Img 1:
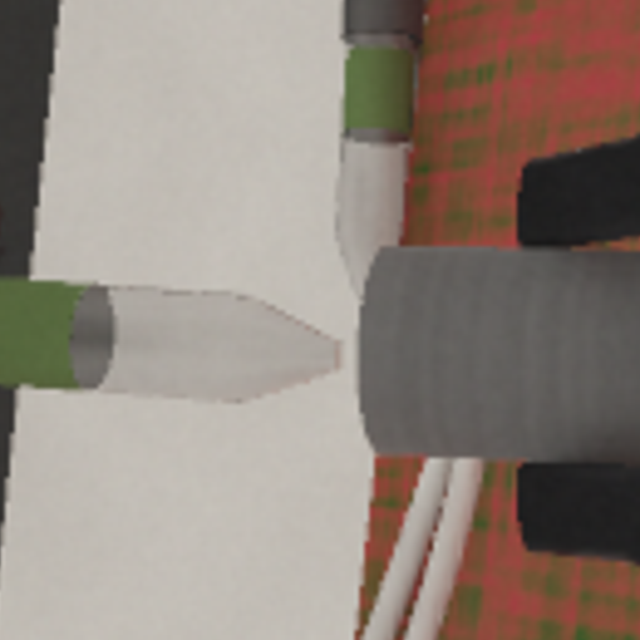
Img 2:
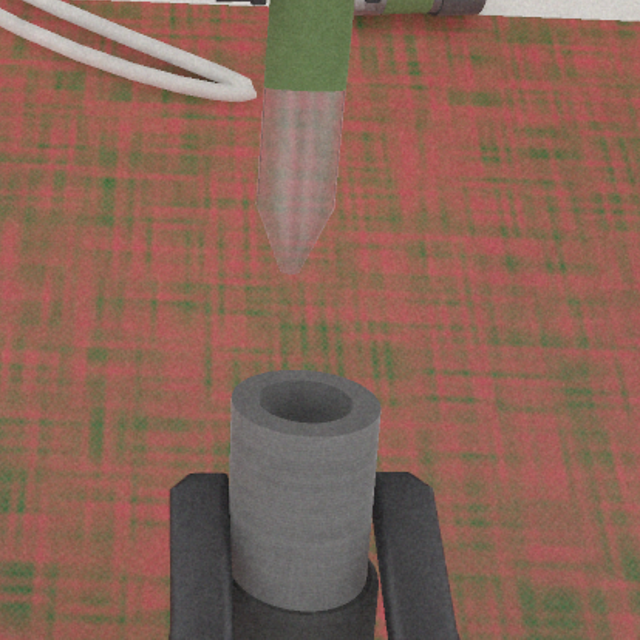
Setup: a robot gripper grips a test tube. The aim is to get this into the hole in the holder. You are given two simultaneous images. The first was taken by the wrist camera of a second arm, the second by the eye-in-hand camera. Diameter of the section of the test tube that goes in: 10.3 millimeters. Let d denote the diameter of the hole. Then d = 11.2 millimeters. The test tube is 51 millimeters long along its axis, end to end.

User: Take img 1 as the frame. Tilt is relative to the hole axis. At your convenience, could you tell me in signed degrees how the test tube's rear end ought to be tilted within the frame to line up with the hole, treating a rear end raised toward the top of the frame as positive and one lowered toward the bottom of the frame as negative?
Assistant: -2°

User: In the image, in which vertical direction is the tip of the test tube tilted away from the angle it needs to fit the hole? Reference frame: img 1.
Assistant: Down

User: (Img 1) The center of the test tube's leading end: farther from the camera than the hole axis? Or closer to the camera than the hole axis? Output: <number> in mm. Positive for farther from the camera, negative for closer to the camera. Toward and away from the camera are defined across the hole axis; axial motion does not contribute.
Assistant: 19.3

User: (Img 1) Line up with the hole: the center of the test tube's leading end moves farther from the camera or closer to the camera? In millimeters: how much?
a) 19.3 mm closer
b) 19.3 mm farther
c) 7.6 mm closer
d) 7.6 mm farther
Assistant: a

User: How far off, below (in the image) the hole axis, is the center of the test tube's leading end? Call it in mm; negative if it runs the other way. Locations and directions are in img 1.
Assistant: 0.7

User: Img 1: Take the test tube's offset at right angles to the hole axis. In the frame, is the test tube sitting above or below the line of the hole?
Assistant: Below

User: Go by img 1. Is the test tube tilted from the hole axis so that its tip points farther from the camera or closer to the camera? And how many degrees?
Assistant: 2 deg closer

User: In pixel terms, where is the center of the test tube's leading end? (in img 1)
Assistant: (338, 356)

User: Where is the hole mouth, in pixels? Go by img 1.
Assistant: (385, 350)

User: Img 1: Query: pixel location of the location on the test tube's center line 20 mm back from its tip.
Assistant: (139, 341)

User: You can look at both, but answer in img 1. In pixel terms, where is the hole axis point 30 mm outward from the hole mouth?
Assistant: (52, 339)

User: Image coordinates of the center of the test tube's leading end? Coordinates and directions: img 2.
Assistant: (289, 271)

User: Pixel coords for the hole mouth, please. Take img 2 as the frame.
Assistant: (304, 400)

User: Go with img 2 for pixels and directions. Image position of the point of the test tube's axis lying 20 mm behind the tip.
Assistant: (301, 125)

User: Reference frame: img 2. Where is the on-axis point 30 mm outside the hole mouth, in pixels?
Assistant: (318, 152)

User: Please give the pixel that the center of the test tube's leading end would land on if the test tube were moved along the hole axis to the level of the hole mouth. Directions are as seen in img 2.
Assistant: (286, 337)

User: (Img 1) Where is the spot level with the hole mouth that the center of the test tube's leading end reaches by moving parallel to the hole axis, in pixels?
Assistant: (442, 359)

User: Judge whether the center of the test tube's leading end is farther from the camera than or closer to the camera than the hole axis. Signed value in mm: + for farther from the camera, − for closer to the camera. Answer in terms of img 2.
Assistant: 19.1

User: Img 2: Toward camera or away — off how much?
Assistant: 19.1 mm away from the camera.
